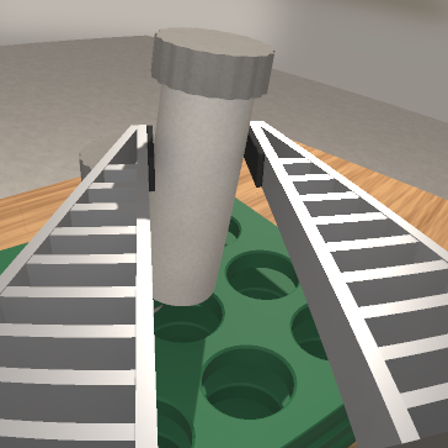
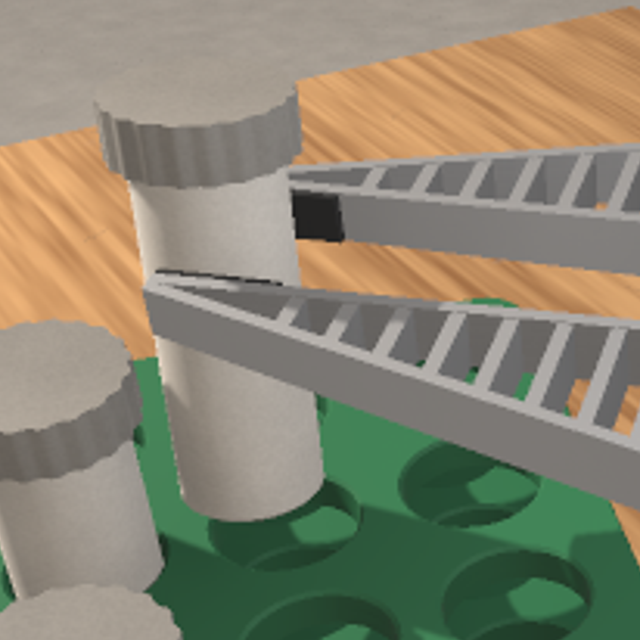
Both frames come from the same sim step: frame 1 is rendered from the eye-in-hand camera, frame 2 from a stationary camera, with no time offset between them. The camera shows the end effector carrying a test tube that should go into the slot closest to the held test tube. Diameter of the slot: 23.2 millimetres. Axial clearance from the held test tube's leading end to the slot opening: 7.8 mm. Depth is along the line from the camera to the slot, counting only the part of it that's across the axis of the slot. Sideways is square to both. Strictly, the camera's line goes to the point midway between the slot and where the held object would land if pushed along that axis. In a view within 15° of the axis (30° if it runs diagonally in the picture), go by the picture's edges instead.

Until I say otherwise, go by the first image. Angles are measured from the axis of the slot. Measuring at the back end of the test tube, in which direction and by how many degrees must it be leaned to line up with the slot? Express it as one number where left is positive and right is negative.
+7°
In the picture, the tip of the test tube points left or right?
left
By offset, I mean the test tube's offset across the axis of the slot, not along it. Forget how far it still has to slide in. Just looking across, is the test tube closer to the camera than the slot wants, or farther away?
farther away
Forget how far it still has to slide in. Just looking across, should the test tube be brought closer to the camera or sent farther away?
closer
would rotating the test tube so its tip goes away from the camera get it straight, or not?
yes
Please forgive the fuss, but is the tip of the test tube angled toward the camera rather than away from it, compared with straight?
Yes
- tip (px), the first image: [176, 282]
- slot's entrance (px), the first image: [181, 311]
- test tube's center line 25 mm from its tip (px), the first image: [189, 207]
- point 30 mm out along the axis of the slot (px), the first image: [183, 224]
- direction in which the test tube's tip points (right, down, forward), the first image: [-0.10, 0.91, 0.39]
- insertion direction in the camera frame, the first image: [0.03, 0.91, 0.41]
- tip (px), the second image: [253, 487]
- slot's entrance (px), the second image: [286, 519]
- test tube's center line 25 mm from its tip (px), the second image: [234, 352]
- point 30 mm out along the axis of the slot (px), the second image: [258, 375]
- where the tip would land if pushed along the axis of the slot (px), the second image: [261, 523]
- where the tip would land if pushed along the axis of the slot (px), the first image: [175, 303]
